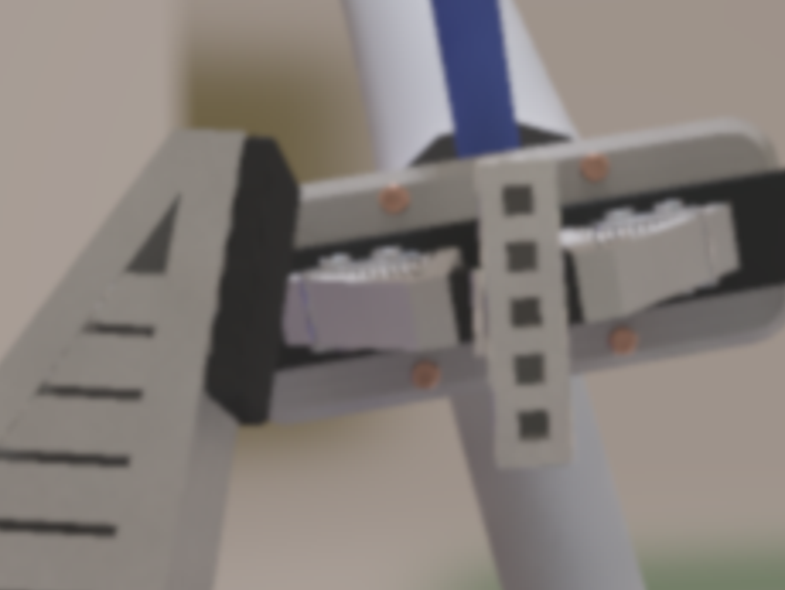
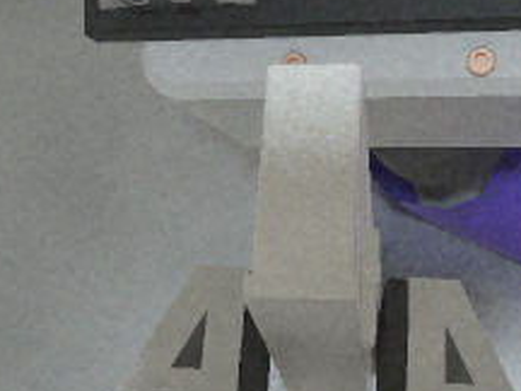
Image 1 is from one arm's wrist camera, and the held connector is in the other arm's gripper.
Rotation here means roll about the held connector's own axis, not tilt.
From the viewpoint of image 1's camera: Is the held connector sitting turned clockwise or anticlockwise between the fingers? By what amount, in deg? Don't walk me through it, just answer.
6 deg clockwise
